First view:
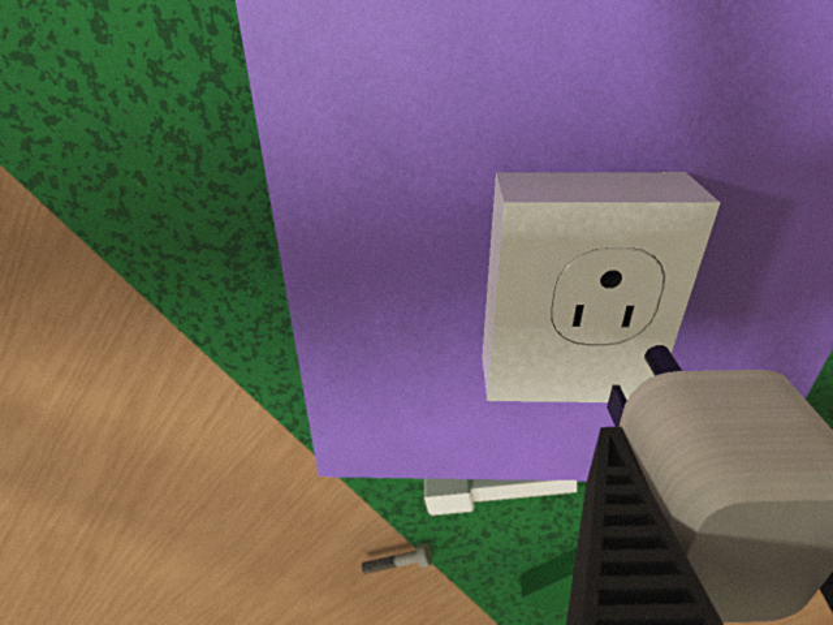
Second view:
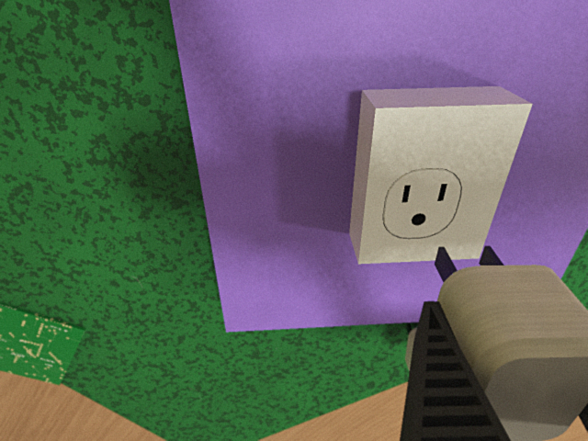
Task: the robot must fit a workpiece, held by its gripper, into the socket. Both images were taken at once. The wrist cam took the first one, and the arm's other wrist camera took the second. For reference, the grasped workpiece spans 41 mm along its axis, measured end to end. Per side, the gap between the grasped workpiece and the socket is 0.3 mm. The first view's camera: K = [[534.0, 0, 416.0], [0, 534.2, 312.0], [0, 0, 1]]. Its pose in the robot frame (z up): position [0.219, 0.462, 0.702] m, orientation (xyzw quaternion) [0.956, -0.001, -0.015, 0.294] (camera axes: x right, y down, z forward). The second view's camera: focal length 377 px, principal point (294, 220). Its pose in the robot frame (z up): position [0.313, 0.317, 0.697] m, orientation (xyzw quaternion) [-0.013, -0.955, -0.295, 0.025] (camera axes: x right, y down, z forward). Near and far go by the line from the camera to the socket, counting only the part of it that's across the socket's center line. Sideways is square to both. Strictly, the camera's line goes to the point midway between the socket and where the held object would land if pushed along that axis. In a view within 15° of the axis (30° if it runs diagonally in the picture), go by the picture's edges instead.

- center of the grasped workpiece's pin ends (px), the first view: (648, 375)
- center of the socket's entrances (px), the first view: (606, 299)
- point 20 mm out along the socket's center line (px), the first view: (630, 348)
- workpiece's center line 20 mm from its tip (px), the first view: (692, 452)
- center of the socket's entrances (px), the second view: (421, 205)
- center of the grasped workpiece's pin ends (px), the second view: (457, 268)
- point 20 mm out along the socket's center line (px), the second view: (443, 239)
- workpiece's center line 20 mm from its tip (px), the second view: (487, 322)
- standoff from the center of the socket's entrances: 31.1 mm
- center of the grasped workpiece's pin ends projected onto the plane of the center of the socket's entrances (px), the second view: (420, 209)
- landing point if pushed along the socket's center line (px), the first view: (607, 293)

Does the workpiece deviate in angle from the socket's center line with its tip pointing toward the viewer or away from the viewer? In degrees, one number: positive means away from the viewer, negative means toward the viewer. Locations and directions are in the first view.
-1

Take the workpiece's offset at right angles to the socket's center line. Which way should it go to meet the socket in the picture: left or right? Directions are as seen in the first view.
Left

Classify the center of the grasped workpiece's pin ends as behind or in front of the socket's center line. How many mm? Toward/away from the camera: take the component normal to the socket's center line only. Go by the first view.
1.5 mm in front

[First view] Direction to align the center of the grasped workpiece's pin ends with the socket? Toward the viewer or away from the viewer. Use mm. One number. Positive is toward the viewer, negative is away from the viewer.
-1.5
